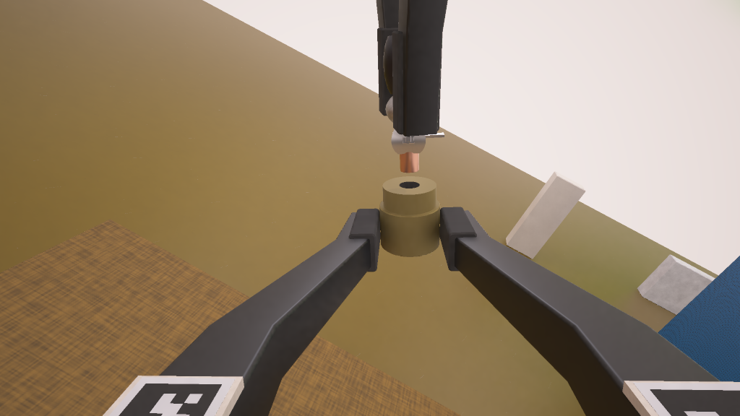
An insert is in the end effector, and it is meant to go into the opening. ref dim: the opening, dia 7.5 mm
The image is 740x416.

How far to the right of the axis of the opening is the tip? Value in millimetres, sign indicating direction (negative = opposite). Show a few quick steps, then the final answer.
Tip at (409, 170), opening at (409, 184)
Gap along the axis ≈ 6.9 mm
Pushed straight in, it lands at (409, 188)
Its miss has a component of 0.3 px to the right
Scale that way ≈ 2.77 px/mm
Offset = 0.3 / 2.77 = 0.1 mm
=> 0.1
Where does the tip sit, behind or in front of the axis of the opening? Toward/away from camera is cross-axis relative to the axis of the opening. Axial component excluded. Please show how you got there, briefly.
Tip at (409, 170), opening at (409, 184)
Gap along the axis ≈ 6.9 mm
Pushed straight in, it lands at (409, 188)
Its miss has a component of 3.9 px toward the viewer
Scale that way ≈ 0.96 px/mm
Offset = 3.9 / 0.96 = 4.1 mm
=> In front
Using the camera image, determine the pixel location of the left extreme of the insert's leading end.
(400, 171)
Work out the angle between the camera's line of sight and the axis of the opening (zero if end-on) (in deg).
70 degrees
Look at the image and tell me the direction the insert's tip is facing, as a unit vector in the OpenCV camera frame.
[0.06, 0.95, 0.32]
